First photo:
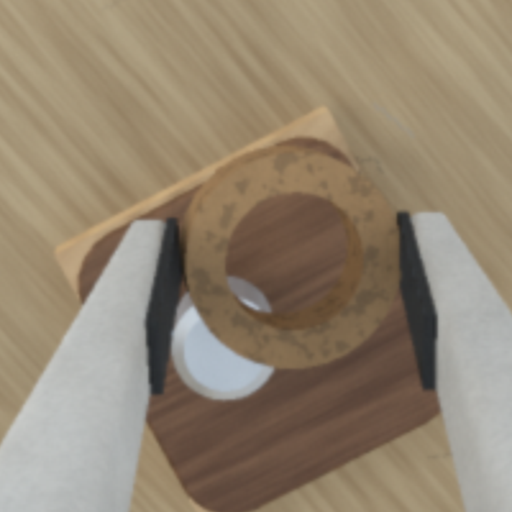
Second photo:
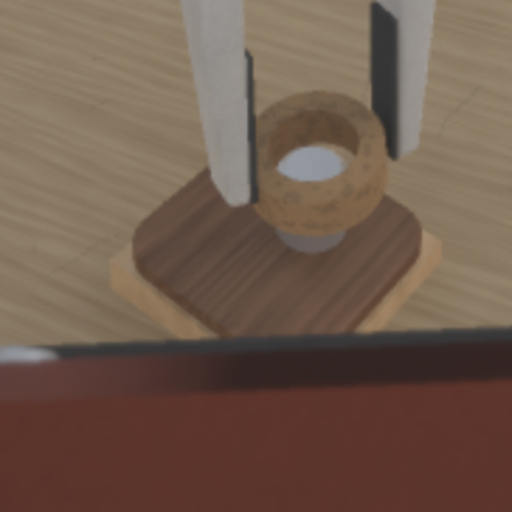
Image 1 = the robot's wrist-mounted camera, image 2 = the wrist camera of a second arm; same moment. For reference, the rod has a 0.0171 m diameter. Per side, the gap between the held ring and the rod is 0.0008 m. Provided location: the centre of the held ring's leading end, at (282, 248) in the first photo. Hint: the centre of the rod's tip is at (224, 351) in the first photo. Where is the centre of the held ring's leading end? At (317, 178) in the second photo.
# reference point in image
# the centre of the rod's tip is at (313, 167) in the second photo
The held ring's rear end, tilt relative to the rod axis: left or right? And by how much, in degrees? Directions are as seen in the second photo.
6° left

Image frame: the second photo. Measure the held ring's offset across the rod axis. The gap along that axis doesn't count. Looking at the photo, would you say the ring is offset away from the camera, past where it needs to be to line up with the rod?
No

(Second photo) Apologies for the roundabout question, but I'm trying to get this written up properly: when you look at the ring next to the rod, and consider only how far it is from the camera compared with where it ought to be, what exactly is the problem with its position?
It's too close to the camera

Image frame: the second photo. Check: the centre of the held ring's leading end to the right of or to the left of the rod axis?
Right

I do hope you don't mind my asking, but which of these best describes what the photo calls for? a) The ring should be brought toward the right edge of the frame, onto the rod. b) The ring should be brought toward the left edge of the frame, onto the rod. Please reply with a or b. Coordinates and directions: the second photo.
b

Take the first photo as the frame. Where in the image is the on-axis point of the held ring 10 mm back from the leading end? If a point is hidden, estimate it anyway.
(294, 261)

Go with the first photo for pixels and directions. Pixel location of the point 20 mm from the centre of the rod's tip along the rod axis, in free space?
(226, 386)

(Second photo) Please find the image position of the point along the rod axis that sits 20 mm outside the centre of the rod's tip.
(315, 103)

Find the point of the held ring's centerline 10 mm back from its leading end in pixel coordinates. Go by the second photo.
(313, 144)

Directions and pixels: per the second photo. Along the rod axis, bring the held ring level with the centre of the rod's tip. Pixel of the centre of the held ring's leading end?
(315, 244)

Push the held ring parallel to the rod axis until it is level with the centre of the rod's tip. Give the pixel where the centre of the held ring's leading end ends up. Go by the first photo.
(275, 226)

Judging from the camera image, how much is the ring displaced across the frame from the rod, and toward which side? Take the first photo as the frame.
7.8 mm toward the right

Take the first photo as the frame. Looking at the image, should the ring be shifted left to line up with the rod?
Yes
